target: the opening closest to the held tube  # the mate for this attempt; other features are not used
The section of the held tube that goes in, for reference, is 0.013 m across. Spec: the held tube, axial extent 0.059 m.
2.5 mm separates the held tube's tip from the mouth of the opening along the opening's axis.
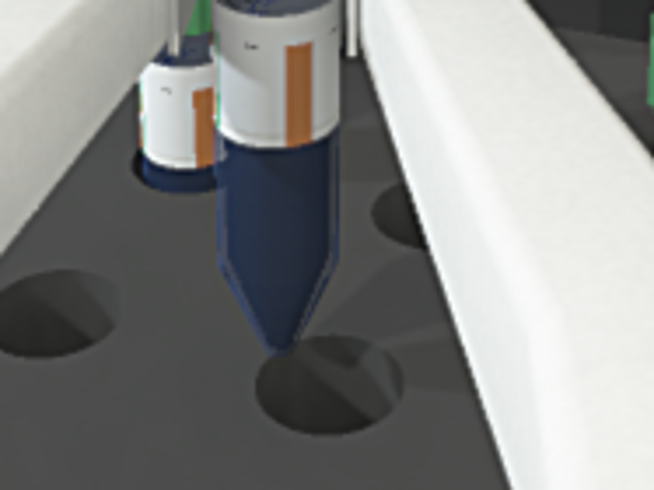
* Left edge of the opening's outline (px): [254, 386]
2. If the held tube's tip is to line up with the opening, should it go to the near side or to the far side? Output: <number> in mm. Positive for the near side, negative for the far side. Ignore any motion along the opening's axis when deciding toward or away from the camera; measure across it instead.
3
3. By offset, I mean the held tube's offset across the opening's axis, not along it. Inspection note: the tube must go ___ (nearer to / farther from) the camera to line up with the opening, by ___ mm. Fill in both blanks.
Nearer to, 3 mm
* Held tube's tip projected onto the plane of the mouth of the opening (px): [280, 366]
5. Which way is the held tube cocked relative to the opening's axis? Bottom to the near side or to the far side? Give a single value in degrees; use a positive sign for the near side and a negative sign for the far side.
0
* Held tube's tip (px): [279, 347]
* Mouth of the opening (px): [329, 383]
